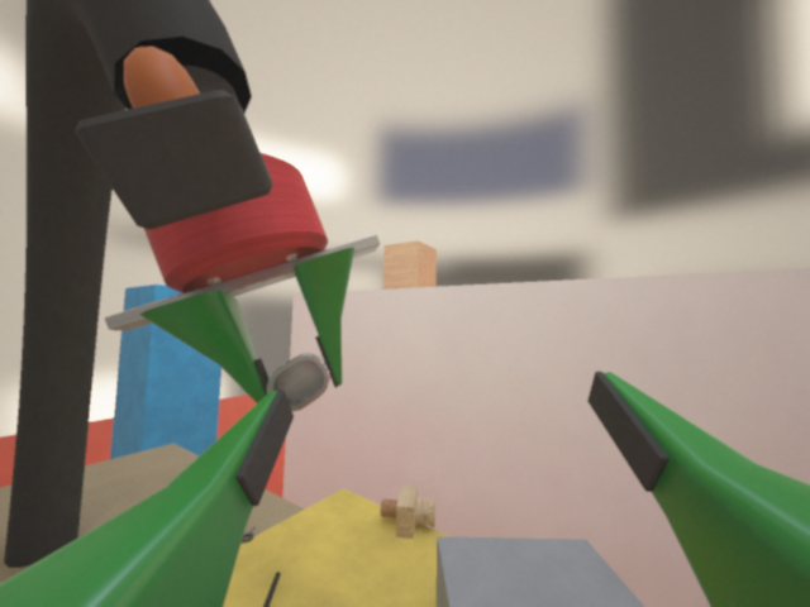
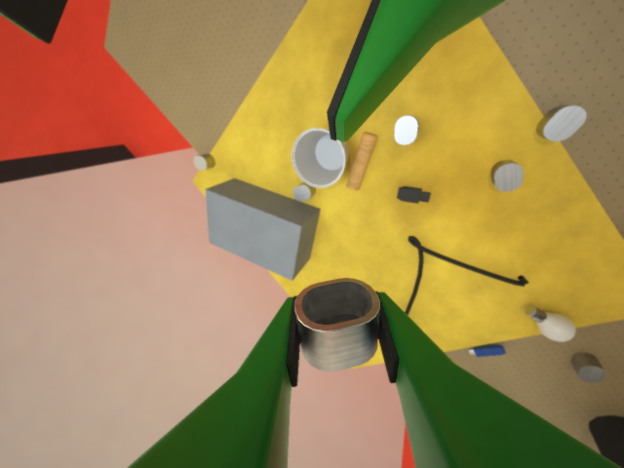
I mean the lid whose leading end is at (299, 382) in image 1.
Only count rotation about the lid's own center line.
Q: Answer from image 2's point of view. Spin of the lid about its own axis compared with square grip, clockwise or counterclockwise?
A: counterclockwise
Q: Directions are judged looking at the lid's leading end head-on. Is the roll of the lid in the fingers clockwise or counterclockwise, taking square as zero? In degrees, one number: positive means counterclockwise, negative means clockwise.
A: 12
